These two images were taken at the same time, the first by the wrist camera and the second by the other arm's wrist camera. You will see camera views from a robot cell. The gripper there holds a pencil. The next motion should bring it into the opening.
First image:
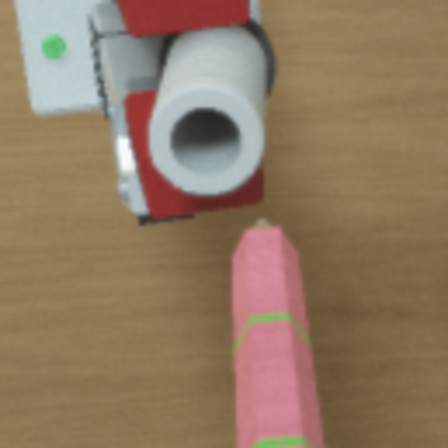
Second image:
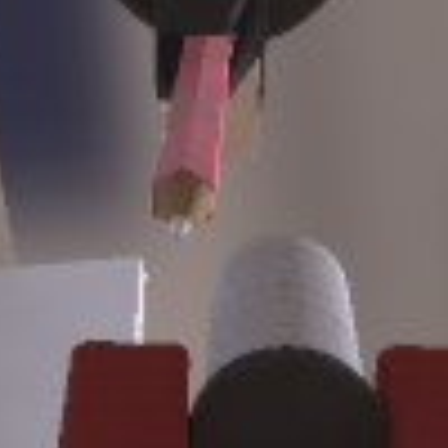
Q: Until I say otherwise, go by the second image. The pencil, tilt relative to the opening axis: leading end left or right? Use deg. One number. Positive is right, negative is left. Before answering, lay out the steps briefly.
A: Leading end at (177, 235)
50 mm back along its center line: (198, 107)
If it were straight, that would be at (194, 122)
The difference has a component of 3.2 px right
At about 6.72 px/mm, that's 3.2 / 6.72 = 0.5 mm
Its back end leans asin(0.5 / 50) = 1° that way, so its leading end points left
So: -1
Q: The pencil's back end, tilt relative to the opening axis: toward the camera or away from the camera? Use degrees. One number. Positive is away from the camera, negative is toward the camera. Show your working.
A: Leading end at (177, 235)
50 mm back along its center line: (198, 107)
If it were straight, that would be at (194, 122)
The difference has a component of 14.7 px toward the camera
At about 6.5 px/mm, that's 14.7 / 6.5 = 2.3 mm
Its back end leans asin(2.3 / 50) = 3° that way, so its leading end points away from the camera
So: -3
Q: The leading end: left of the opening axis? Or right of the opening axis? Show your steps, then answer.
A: Leading end at (177, 235), opening at (279, 295)
Gap along the axis ≈ 0.7 mm
Pushed straight in, it lands at (177, 237)
Its miss has a component of 105.2 px left
Scale that way ≈ 8.69 px/mm
Offset = 105.2 / 8.69 = 12.1 mm
So: left
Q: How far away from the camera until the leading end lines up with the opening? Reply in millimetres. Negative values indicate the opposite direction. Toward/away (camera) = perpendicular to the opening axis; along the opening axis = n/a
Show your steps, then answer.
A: The second image: leading end at (177, 235), opening at (279, 295)
The first image: leading end at (261, 222), opening at (206, 141)
Let g be the gap along the axis, d the offset away from the second image's camera, and s the offset to the right in the second image
s ≈ -12.1 mm
In the second image it looks 7.3 mm out along the axis: 0.38 g - 0.92 d - 0.09 s = 7.3
In the first image it looks 9.8 mm out along the axis: 0.33 g + 0.23 d - 0.91 s = 9.8
Solving: g = 0.8 mm, d = -6.4 mm
So: 6.4
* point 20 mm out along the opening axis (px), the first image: (198, 195)
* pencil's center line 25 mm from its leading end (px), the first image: (268, 297)
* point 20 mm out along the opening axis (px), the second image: (277, 236)
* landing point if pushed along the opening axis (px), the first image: (261, 220)
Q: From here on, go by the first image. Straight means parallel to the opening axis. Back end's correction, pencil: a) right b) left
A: b
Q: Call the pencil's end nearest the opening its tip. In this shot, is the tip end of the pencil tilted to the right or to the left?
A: It's tilted to the left.
